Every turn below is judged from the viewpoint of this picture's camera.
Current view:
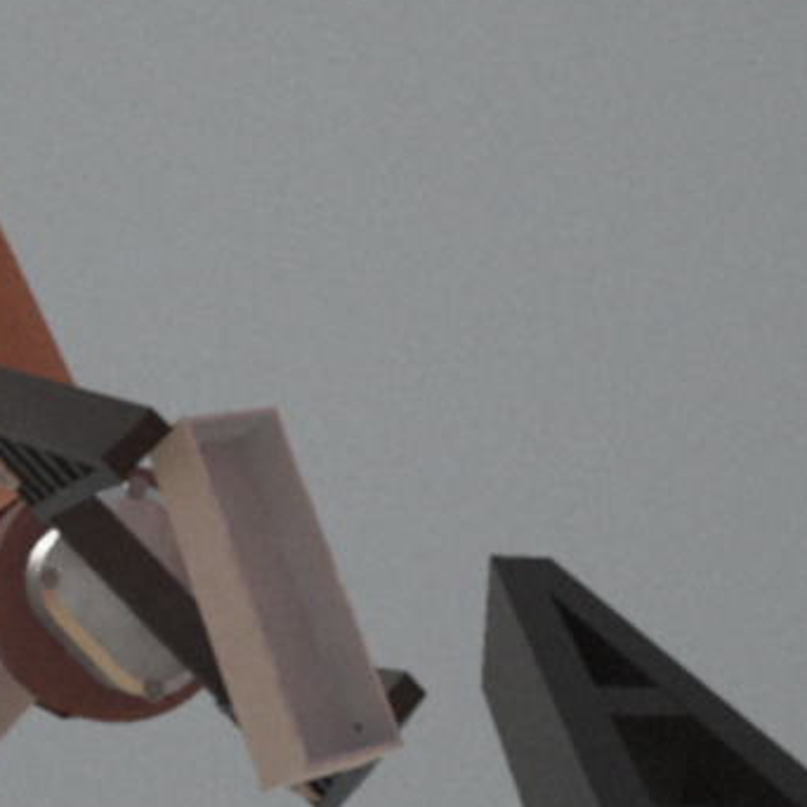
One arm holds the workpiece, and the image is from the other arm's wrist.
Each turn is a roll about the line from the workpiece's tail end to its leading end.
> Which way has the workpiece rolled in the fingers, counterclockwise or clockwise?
Clockwise
